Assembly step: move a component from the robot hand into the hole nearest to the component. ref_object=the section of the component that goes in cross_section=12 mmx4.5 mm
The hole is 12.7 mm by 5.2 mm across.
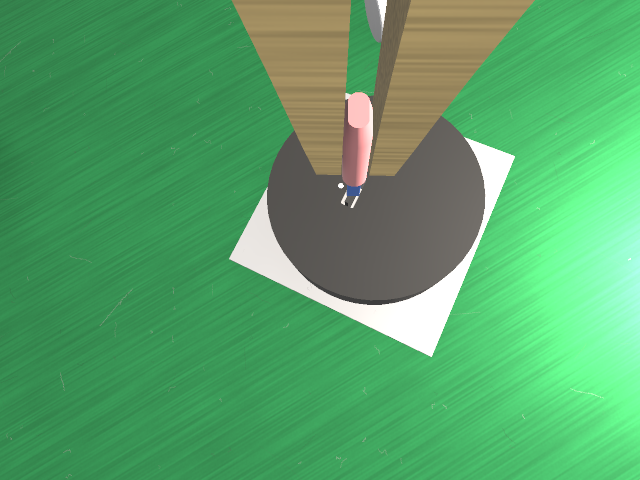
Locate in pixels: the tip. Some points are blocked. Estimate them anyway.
[353, 180]
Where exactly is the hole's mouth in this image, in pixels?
[353, 191]
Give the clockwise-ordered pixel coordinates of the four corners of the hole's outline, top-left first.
[354, 174], [366, 179], [352, 208], [340, 203]
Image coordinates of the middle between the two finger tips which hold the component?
[355, 152]
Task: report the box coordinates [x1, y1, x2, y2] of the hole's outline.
[340, 174, 366, 208]
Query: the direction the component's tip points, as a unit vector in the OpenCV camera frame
[0.05, 0.25, 0.97]
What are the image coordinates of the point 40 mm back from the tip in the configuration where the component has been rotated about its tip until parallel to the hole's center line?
[351, 123]
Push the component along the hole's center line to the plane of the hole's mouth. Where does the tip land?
[353, 191]
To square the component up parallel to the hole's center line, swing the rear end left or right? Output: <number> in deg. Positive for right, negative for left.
-2.5
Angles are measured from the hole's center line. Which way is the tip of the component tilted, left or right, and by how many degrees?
Left, 2.5 degrees
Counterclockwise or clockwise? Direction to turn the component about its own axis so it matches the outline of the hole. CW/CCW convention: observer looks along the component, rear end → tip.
Clockwise
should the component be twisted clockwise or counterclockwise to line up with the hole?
clockwise
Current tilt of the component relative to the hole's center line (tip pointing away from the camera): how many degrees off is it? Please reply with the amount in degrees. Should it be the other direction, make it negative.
-0.7
